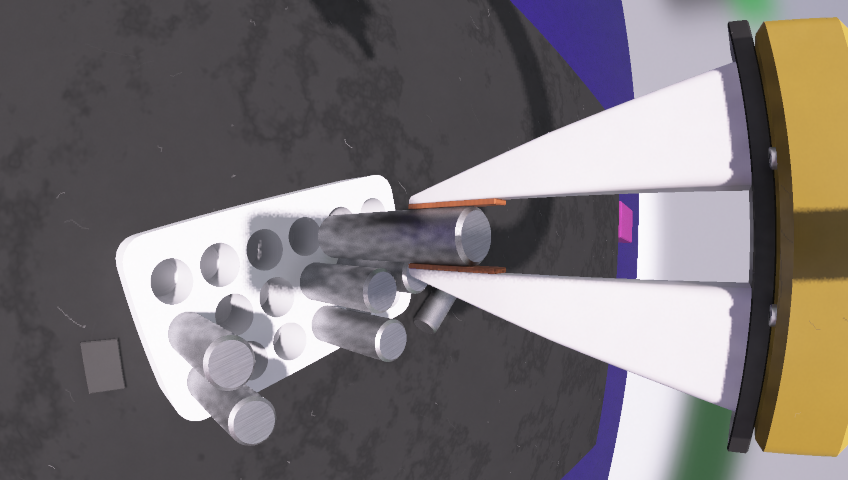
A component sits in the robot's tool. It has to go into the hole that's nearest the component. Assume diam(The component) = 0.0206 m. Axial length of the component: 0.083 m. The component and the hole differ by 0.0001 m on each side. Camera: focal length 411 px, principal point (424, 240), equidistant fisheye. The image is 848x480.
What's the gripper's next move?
It's lined up and straight, so push it straight in.
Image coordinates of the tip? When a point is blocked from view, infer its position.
(334, 236)
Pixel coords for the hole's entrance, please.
(305, 236)
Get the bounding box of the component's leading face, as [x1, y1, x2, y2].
[319, 218, 348, 254]
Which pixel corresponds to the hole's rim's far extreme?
(321, 236)
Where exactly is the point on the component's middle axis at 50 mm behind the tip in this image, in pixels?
(407, 236)
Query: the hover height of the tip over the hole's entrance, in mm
26.2 mm
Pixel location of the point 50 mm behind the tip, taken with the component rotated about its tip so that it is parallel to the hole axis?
(409, 236)
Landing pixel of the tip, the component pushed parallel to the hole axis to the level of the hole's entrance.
(305, 236)
